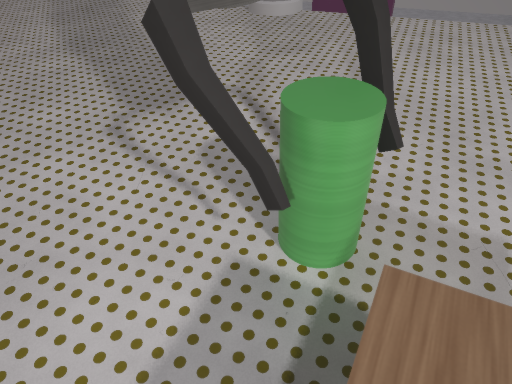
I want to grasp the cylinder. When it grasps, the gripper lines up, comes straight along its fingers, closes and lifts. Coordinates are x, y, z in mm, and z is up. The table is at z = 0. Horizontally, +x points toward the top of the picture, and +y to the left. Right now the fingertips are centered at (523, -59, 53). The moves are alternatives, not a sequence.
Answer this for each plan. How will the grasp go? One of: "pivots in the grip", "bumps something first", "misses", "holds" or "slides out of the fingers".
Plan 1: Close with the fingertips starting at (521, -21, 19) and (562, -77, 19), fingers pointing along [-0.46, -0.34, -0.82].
holds
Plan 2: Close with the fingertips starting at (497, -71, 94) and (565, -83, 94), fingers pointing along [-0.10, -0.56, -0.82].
misses
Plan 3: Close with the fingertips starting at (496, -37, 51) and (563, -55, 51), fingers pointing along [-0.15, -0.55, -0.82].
holds
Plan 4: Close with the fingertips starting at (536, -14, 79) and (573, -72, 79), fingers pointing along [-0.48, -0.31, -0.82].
slides out of the fingers
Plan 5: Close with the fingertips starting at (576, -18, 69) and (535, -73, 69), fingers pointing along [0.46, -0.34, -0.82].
bumps something first
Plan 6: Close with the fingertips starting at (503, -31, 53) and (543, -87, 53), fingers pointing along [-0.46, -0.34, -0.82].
holds
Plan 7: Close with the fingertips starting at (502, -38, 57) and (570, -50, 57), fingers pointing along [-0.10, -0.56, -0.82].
holds
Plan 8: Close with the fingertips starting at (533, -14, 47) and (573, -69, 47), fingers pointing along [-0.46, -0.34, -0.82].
slides out of the fingers
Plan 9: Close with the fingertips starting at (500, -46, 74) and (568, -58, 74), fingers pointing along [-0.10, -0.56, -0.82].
holds
